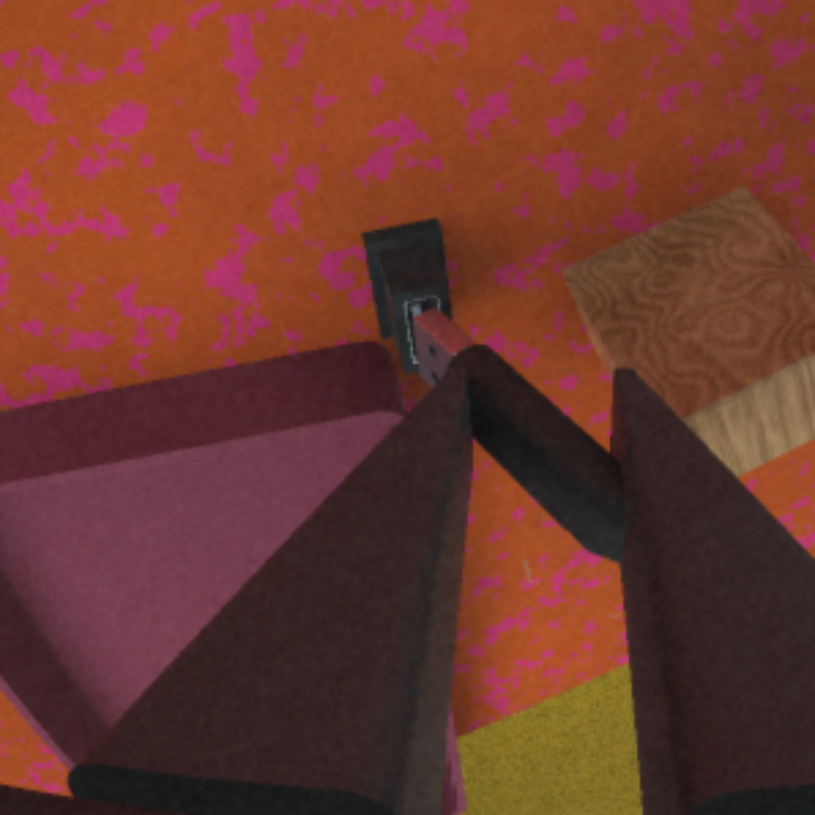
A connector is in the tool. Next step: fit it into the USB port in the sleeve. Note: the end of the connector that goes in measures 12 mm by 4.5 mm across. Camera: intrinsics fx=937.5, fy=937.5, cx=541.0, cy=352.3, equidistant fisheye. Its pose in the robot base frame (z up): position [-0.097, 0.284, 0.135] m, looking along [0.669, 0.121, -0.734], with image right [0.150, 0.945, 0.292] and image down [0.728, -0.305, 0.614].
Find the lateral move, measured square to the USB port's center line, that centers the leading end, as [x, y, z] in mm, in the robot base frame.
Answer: [0.0, 0.3, 0.0]

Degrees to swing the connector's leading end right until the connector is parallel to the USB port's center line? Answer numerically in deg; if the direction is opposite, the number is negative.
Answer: 20

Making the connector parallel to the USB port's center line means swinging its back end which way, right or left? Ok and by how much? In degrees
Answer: 20 degrees left

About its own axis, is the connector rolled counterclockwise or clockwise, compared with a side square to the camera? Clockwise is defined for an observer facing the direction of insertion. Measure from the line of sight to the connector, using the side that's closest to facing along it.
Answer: Clockwise

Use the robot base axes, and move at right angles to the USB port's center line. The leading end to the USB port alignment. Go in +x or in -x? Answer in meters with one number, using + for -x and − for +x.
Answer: 0.0000

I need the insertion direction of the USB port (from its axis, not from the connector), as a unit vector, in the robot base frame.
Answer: [0.00, 0.00, -1.00]

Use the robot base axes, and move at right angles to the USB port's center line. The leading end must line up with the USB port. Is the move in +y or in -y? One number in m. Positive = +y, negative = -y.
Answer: 0.0003

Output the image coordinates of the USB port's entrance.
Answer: [425, 330]

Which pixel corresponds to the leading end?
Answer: [427, 340]

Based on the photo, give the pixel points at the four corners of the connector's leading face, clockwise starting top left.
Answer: [411, 316], [436, 305], [441, 364], [418, 374]

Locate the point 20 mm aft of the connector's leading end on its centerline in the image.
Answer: [499, 409]

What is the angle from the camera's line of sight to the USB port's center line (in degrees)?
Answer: 39

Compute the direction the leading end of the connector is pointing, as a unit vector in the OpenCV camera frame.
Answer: [-0.60, -0.51, 0.61]

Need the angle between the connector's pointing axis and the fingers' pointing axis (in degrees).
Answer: 39

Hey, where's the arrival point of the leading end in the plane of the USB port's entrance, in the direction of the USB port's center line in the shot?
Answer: [423, 331]

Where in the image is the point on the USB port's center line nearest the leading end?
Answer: [428, 340]

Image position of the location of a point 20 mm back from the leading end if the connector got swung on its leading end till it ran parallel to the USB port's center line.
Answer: [455, 424]
